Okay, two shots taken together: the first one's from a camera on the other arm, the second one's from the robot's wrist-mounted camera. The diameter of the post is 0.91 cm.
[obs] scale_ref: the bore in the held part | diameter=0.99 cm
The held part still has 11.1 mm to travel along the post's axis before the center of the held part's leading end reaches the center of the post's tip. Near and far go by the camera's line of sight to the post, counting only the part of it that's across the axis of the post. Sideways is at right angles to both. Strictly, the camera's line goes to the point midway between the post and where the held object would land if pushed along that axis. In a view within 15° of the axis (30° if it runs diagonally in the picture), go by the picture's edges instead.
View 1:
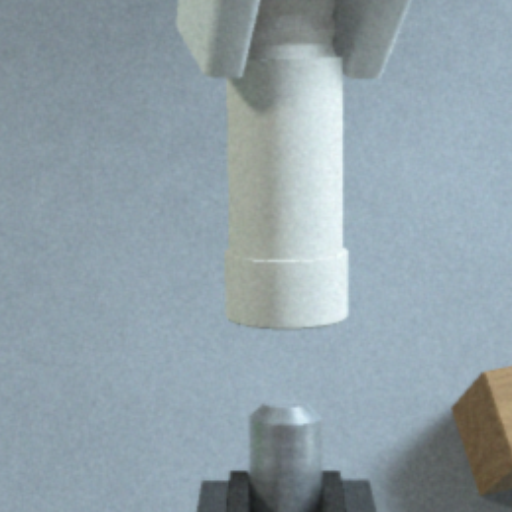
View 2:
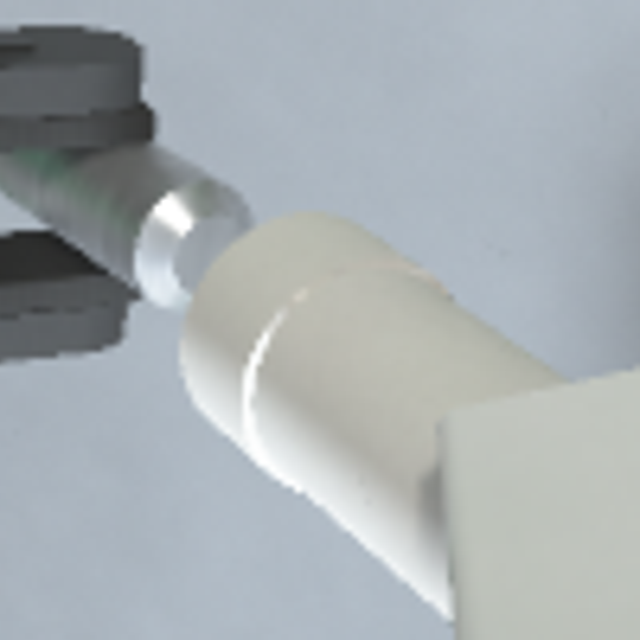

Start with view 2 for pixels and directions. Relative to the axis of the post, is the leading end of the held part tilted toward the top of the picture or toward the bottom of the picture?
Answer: Up

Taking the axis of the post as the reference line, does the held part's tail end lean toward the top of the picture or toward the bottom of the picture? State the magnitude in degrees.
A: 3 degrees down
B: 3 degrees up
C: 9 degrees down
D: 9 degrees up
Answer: A

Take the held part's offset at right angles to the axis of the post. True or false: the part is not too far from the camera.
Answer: True

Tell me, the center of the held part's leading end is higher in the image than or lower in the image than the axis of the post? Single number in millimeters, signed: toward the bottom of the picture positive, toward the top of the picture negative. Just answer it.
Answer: 0.9

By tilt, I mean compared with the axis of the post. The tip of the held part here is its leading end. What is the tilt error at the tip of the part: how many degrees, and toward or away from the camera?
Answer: 5° away from the camera

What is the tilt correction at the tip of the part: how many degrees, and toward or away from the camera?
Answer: 5° toward the camera
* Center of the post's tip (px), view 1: (285, 403)
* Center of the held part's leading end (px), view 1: (286, 316)
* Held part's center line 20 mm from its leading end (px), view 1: (284, 156)
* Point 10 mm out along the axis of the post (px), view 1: (284, 324)
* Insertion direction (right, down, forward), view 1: [0.01, 1.00, 0.06]
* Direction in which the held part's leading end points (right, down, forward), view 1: [0.03, 0.99, 0.16]
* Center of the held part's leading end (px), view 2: (288, 324)
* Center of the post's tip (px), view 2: (209, 255)
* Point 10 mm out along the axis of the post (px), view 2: (297, 311)
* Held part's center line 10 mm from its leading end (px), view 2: (371, 390)
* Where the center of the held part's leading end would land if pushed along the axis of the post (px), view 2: (190, 260)
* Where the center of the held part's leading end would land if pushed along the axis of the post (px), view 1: (286, 405)

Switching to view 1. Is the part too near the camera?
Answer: Yes

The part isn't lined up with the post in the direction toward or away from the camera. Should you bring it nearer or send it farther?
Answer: Farther
